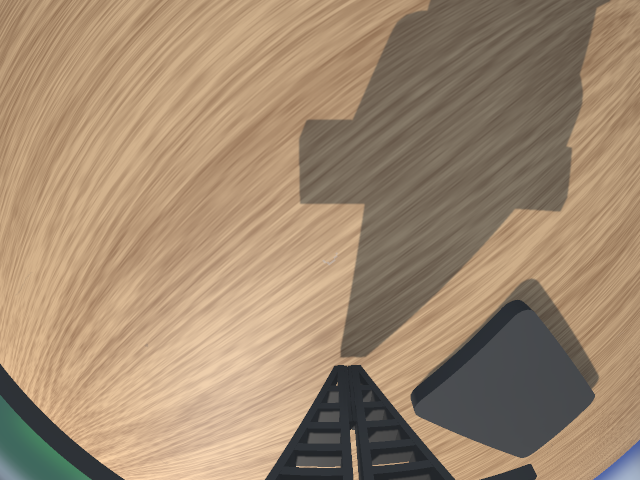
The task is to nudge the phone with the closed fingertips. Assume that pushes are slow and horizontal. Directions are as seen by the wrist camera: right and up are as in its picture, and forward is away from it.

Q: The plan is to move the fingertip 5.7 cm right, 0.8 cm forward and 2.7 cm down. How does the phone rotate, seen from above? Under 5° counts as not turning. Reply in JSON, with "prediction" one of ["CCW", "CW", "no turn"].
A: {"prediction": "no turn"}

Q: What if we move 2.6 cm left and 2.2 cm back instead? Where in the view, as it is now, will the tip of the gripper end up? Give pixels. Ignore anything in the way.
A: (281, 394)
